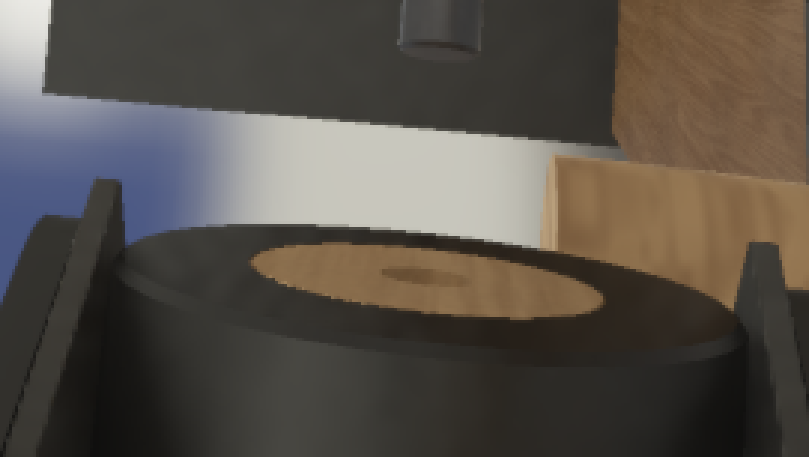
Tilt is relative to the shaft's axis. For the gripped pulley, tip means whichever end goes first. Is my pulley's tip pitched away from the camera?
No.
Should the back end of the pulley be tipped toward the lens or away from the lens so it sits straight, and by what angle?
Toward the lens, 13°
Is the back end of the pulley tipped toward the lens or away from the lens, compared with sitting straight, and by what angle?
Away from the lens, 13°
